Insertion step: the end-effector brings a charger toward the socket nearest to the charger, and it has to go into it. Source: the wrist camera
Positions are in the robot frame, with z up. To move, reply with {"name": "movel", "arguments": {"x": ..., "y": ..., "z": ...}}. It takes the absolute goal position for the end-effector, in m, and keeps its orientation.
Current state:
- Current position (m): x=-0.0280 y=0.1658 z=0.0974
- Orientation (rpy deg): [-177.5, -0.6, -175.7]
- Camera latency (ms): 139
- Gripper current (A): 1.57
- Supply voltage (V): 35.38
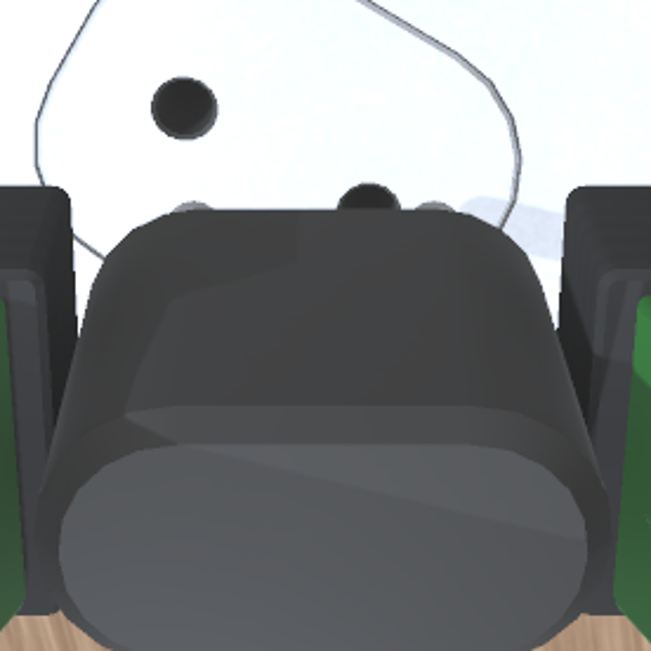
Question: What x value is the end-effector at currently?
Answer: -0.0280
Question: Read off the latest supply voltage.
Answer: 35.38 V
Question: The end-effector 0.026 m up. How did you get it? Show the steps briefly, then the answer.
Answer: Now at x=-0.0280 y=0.1658 z=0.0974
Move by x=0.0000 y=0.0000 z=0.0260
x: -0.0280 + 0.0000 = -0.0280
y: 0.1658 + 0.0000 = 0.1658
z: 0.0974 + 0.0260 = 0.1234
=> {"name": "movel", "arguments": {"x": -0.0280, "y": 0.1658, "z": 0.1234}}
